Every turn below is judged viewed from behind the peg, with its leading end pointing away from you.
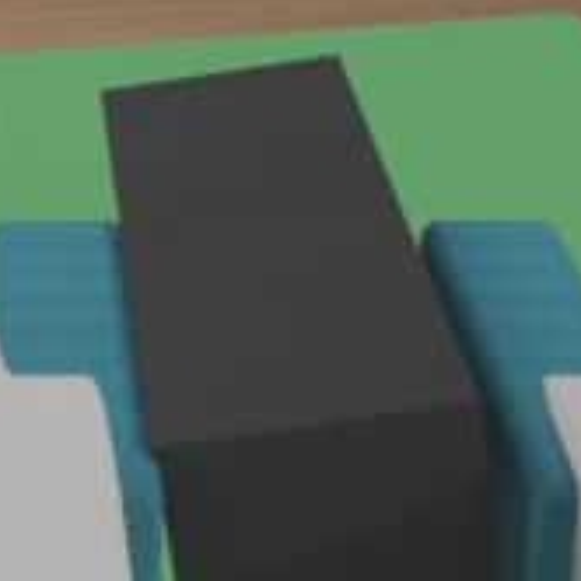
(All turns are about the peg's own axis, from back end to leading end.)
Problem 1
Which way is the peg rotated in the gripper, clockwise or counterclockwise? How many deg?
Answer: 10 degrees counterclockwise
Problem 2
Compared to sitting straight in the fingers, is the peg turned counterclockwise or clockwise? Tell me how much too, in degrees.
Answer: 10 degrees counterclockwise
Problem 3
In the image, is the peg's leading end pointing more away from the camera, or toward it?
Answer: Away
